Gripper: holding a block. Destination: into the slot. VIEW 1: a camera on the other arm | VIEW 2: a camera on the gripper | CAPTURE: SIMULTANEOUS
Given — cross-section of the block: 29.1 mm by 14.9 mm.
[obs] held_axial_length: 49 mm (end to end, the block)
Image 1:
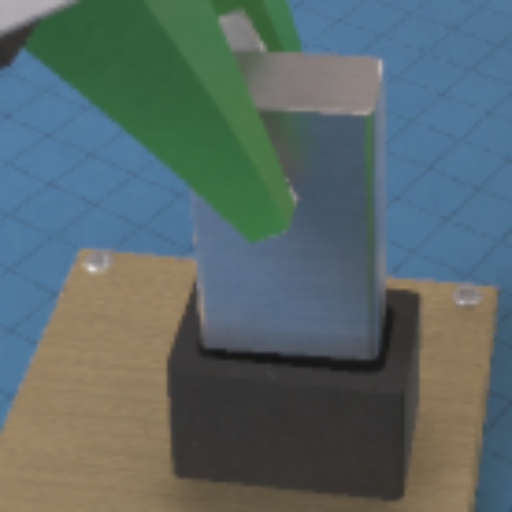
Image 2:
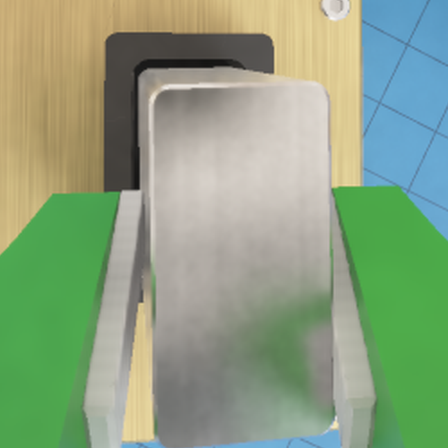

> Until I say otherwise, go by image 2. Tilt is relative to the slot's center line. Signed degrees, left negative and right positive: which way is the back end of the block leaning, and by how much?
+2°
